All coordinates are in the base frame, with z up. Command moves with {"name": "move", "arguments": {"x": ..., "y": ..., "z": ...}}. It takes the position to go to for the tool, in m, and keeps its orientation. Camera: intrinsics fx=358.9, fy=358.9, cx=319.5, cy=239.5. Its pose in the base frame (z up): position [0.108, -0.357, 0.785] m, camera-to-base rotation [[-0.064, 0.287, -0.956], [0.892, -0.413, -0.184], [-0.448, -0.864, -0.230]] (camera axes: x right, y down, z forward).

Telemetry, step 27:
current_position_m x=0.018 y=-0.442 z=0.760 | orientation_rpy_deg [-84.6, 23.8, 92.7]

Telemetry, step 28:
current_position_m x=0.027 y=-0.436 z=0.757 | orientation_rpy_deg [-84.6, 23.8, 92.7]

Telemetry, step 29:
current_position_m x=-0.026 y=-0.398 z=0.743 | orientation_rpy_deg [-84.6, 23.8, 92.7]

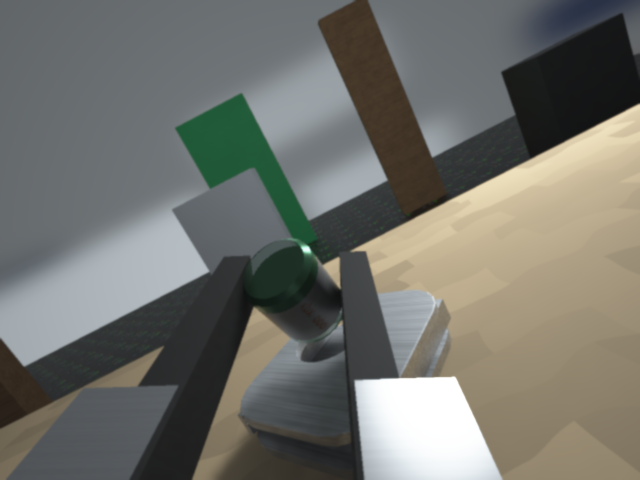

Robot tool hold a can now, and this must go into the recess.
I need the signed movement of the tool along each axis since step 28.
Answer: x=-0.053 y=0.038 z=-0.014
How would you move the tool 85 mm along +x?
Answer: {"name": "move", "arguments": {"x": 0.059, "y": -0.398, "z": 0.743}}
